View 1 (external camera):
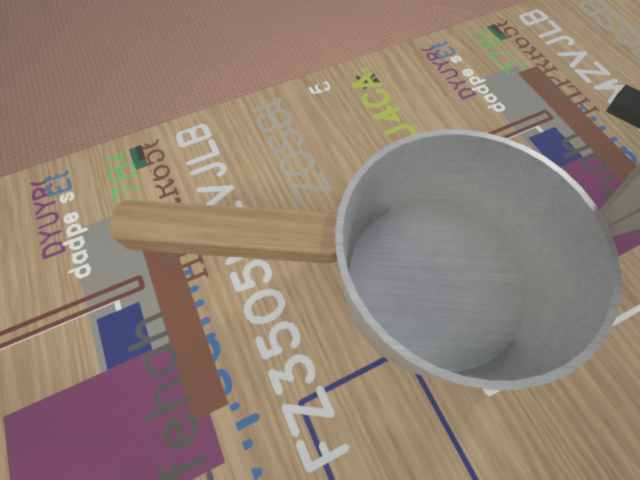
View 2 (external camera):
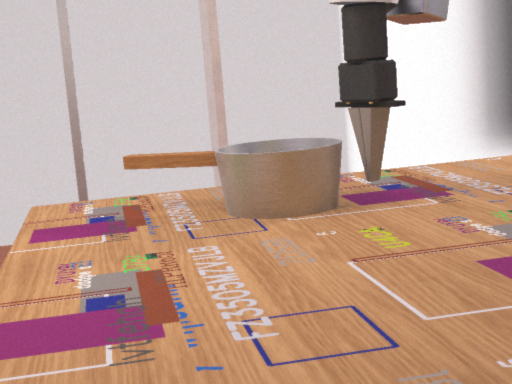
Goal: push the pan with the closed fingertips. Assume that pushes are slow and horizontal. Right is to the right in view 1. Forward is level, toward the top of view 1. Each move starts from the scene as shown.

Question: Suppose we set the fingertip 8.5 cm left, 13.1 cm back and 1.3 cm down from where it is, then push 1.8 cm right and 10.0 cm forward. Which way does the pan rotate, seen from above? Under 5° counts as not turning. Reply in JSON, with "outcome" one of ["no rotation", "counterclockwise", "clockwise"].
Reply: {"outcome": "counterclockwise"}

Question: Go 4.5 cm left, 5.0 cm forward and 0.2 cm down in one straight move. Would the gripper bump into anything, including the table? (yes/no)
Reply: no

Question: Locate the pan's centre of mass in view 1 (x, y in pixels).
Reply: [435, 266]
